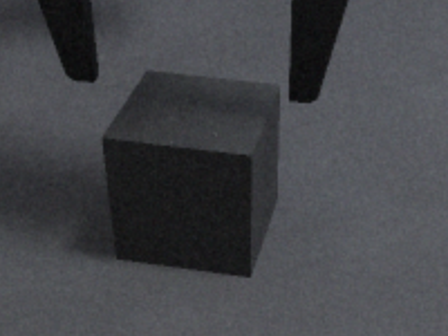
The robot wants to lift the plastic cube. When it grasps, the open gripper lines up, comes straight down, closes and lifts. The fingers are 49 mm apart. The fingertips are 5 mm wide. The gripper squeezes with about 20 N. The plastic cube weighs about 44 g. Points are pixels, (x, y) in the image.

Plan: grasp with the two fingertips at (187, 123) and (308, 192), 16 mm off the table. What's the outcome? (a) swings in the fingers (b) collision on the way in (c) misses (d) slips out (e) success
d
